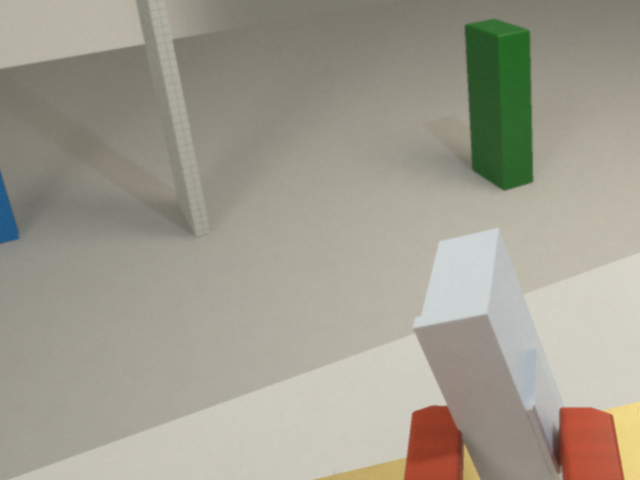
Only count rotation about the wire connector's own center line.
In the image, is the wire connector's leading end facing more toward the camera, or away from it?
Away

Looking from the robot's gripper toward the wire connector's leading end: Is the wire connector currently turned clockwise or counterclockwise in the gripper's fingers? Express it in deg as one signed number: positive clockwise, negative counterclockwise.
-16.9

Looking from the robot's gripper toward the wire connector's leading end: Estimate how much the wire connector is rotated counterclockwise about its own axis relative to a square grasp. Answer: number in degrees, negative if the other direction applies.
16.9
